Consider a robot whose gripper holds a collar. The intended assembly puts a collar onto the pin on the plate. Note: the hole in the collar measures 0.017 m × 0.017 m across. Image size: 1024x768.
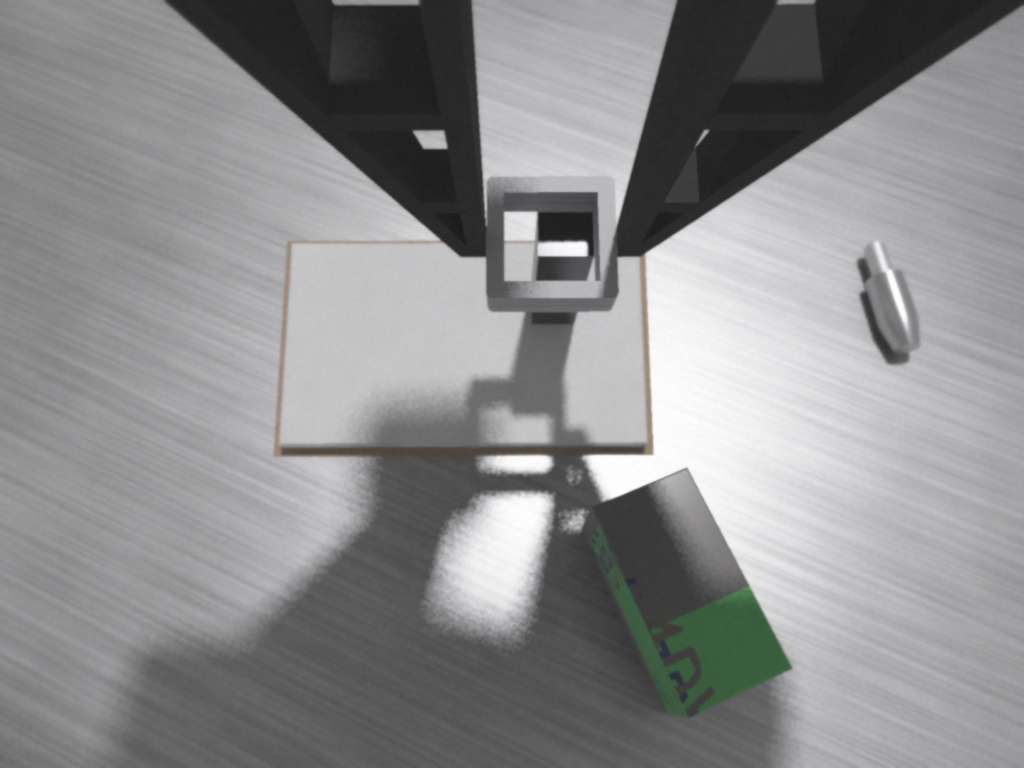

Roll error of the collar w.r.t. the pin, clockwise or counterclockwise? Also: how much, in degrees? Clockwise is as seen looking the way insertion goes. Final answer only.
0°
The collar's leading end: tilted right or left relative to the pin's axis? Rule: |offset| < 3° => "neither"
neither
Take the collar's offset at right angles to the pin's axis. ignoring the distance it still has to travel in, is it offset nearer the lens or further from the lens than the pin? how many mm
nearer the lens, 6 mm
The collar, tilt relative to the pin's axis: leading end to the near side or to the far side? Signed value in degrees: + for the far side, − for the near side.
0
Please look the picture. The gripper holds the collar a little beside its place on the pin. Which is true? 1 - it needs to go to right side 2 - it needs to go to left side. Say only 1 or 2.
1
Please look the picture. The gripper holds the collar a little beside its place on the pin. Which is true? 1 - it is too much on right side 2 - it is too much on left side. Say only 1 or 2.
2
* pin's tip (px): x=565, y=229
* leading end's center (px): x=549, y=253
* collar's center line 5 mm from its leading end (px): x=550, y=242
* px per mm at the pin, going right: 5.1
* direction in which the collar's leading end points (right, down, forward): [0.00, 0.22, 0.98]
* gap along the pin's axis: 2 mm
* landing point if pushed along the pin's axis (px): x=548, y=258
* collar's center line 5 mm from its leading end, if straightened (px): x=550, y=242
